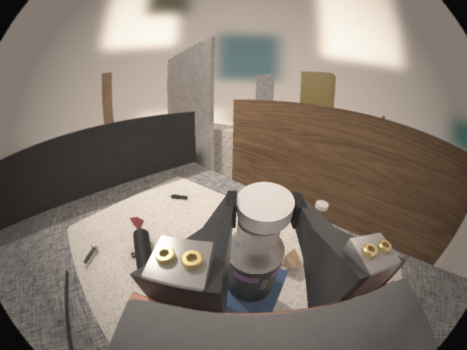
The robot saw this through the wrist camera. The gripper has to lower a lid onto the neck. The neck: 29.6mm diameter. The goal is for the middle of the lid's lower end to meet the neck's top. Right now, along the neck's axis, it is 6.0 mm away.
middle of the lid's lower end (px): (264, 212)
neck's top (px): (260, 220)
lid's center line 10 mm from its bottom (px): (265, 201)
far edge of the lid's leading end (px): (266, 195)
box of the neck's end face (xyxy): [238, 207, 281, 235]
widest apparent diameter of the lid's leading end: 54 px
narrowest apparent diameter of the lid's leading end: 39 px
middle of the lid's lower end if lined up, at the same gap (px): (261, 212)
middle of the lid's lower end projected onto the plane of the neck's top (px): (263, 220)
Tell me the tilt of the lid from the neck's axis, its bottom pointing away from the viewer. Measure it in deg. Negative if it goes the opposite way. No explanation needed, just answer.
10
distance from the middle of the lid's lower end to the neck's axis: 2.2 mm
